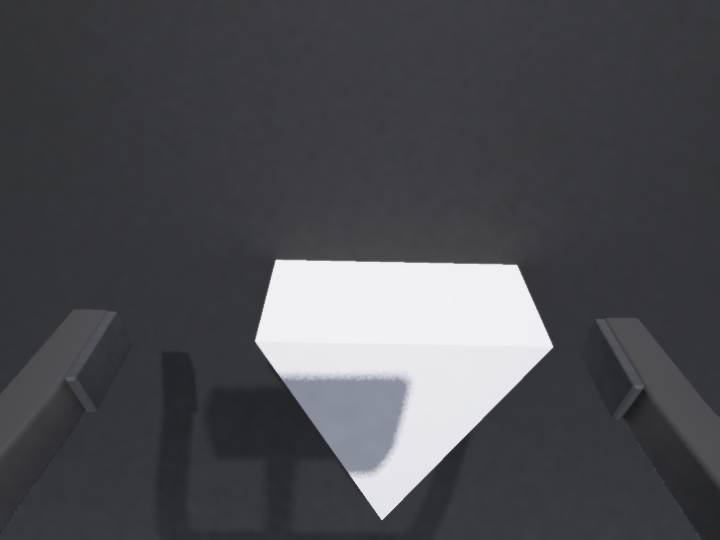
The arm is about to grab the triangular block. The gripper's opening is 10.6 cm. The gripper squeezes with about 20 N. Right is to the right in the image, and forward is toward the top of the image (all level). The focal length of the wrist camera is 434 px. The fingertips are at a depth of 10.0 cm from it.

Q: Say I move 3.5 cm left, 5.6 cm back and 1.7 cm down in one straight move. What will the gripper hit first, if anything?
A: The triangular block

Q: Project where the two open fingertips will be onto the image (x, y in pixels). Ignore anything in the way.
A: (101, 404) and (411, 409)

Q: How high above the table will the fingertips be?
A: 2.3 cm

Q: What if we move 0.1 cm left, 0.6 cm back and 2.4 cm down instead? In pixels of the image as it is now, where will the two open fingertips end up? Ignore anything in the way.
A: (166, 280) and (542, 286)
